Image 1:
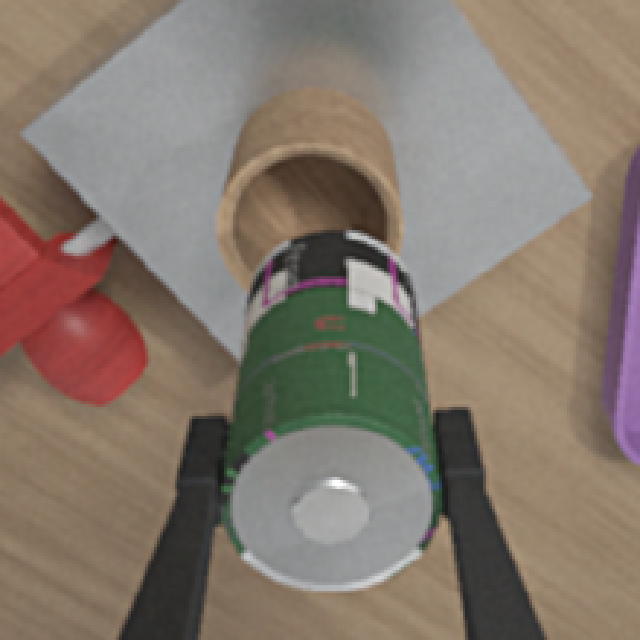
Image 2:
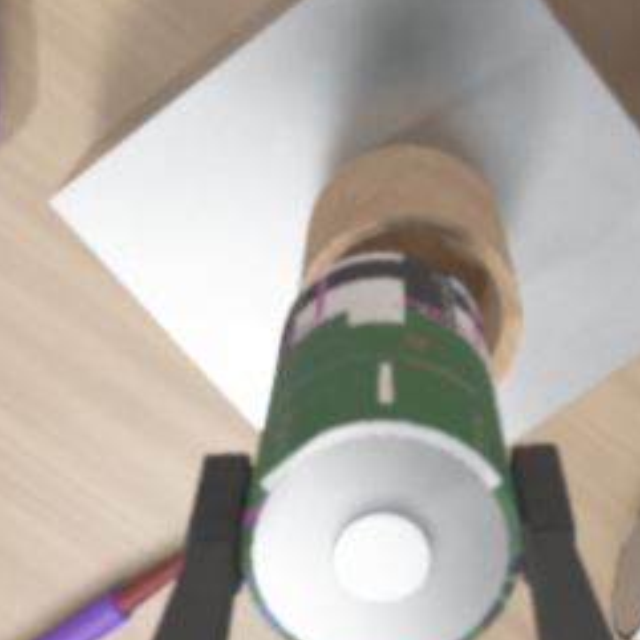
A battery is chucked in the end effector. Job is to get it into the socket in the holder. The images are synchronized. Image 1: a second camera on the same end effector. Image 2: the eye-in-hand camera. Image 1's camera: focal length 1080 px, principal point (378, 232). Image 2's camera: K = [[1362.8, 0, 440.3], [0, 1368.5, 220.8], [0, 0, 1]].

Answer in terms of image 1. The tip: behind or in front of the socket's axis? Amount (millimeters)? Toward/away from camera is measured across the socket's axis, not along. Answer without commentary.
Behind, 5.4 mm

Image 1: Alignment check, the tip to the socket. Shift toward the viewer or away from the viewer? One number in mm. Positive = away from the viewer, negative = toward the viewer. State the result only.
-5.4

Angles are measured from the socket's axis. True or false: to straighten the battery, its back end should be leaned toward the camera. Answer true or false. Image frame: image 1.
true

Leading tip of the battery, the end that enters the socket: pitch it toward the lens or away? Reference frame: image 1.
Away

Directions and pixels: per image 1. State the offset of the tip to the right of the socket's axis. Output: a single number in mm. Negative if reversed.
4.7

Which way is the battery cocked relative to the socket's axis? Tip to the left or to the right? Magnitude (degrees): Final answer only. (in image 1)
Left, 0.1°
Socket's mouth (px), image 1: (310, 231)
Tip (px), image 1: (331, 303)
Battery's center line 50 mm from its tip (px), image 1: (331, 461)
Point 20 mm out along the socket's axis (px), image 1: (308, 271)
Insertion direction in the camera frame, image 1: [-0.04, -0.40, 0.92]
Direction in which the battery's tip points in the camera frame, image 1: [-0.04, -0.44, 0.90]
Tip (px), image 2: (382, 351)
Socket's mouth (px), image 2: (408, 323)
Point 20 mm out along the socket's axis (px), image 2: (410, 373)
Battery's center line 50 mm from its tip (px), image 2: (382, 506)
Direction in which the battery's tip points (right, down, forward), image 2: [-0.04, -0.29, 0.96]
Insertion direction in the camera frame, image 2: [-0.04, -0.33, 0.94]
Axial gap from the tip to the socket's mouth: 23.3 mm
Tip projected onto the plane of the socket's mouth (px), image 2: (382, 294)
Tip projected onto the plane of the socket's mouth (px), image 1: (331, 255)
